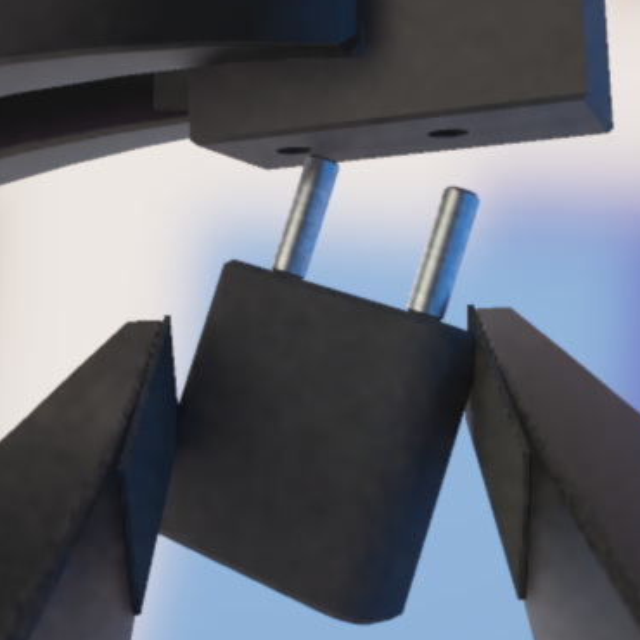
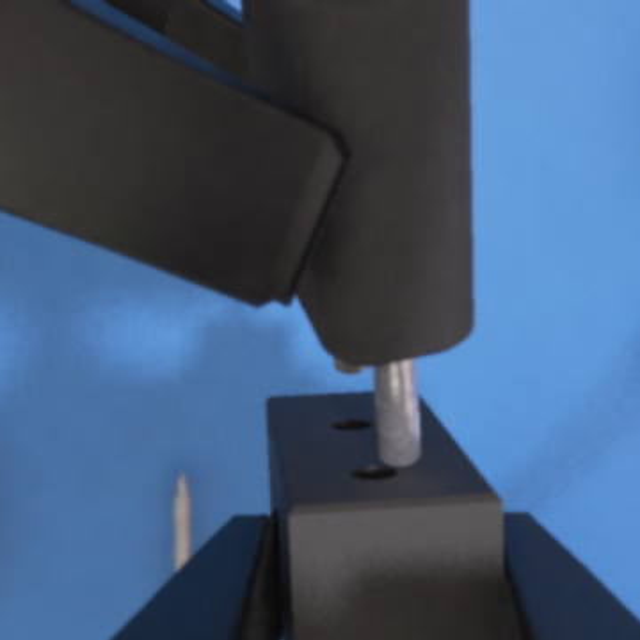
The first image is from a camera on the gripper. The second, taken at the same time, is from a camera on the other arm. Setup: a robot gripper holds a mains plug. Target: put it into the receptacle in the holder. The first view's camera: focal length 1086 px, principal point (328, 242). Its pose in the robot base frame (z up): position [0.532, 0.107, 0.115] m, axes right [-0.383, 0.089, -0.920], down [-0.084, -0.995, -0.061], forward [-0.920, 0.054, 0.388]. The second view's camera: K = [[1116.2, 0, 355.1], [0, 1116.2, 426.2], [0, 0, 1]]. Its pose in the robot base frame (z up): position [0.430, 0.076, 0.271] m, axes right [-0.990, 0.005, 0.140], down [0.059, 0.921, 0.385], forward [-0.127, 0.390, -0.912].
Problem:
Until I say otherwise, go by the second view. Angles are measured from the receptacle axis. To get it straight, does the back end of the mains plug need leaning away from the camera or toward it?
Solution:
Away from the camera
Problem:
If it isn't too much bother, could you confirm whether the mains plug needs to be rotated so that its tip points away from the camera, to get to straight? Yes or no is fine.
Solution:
No
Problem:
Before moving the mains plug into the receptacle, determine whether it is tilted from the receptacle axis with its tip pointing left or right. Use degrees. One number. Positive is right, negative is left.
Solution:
3
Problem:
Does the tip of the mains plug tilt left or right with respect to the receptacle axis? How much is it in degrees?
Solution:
3° right
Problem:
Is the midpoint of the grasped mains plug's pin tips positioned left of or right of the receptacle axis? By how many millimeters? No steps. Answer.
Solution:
1.5 mm right
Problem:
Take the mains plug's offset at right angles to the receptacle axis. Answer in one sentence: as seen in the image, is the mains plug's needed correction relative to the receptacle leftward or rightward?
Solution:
Its needed correction is leftward.
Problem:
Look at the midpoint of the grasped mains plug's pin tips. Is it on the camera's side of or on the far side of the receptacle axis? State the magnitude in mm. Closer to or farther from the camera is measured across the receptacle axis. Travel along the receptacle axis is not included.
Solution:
2.2 mm to the far side
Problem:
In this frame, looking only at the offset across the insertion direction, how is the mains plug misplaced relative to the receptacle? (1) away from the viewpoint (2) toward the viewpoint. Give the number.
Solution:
1
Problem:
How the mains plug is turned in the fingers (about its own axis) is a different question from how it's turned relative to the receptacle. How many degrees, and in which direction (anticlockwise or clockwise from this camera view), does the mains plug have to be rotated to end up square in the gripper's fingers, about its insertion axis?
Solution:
30°, clockwise
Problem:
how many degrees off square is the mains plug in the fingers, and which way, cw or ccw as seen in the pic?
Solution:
30° ccw
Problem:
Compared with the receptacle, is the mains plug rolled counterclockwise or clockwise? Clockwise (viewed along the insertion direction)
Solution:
counterclockwise
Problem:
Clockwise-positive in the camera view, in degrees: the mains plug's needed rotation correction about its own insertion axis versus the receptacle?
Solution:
7°
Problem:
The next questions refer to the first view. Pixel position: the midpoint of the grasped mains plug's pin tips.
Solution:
(391, 173)
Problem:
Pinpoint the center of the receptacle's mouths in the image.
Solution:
(369, 142)
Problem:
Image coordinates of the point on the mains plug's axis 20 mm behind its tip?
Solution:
(340, 336)
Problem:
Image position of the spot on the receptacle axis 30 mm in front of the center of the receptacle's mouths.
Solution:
(380, 400)
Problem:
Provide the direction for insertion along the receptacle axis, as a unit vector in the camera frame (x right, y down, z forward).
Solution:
[-0.04, -0.99, 0.11]
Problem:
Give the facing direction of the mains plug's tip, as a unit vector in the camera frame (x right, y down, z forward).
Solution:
[0.30, -0.95, 0.07]
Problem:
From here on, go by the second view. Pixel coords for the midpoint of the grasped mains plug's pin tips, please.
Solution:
(374, 409)
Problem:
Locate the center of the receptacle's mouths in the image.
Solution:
(361, 447)
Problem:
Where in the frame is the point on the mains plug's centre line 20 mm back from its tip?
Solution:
(361, 244)
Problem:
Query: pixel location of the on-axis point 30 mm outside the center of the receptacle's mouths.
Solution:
(354, 166)
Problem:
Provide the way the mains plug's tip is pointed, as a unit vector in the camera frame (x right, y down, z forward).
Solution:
[0.07, 0.82, 0.57]
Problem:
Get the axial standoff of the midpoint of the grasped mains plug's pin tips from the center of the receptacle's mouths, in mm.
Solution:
3.7
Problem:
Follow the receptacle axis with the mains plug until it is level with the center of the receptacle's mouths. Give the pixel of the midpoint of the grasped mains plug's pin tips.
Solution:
(375, 441)
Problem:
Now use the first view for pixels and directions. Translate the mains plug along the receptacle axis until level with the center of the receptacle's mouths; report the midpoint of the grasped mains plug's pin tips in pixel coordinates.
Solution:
(389, 143)
